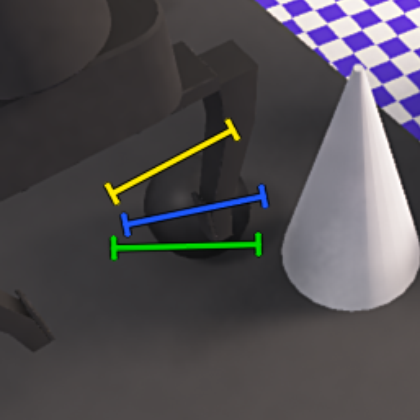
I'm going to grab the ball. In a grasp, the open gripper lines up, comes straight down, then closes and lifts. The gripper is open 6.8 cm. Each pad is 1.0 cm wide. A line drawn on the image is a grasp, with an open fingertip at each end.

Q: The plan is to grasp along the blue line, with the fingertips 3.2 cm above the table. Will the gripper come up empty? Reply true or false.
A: false
